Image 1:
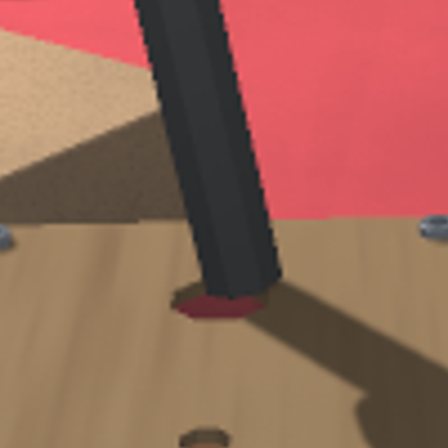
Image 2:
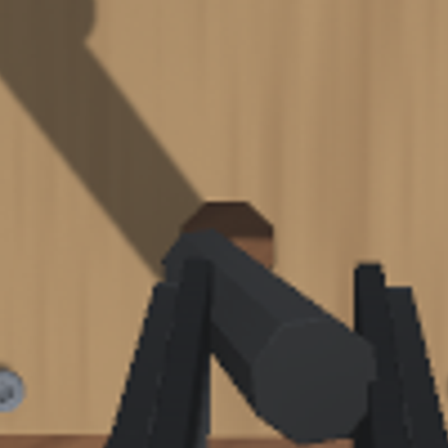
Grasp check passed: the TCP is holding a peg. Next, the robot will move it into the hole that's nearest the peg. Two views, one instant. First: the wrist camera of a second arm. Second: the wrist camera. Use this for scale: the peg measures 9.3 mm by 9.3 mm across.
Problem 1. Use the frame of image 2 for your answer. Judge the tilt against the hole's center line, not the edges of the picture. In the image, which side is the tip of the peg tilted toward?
Left

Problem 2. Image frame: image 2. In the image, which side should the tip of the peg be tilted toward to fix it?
Right

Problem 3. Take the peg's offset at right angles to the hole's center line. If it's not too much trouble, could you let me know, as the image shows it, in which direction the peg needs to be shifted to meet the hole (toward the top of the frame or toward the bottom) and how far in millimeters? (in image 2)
Toward the top of the frame, 2.8 mm

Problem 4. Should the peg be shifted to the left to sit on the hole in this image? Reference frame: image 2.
No
